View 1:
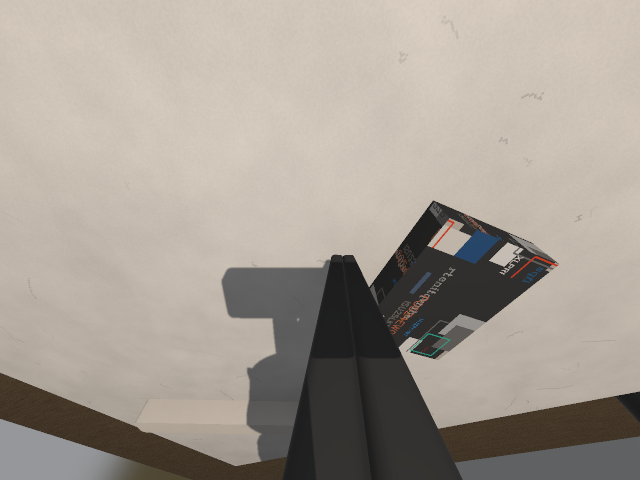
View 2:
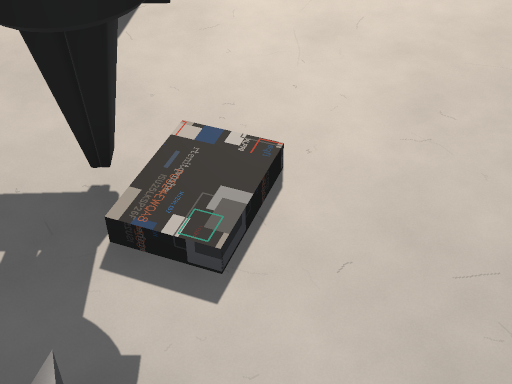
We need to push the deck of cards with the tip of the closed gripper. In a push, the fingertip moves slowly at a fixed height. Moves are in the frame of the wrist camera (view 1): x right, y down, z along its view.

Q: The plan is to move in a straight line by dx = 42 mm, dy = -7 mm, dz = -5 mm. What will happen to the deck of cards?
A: It slides, and turns clockwise by about 20° (seen from above).

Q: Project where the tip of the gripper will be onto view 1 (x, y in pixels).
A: (436, 253)

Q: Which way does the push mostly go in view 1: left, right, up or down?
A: right

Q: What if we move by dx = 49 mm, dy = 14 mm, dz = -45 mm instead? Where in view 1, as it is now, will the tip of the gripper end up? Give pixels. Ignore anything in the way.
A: (531, 334)
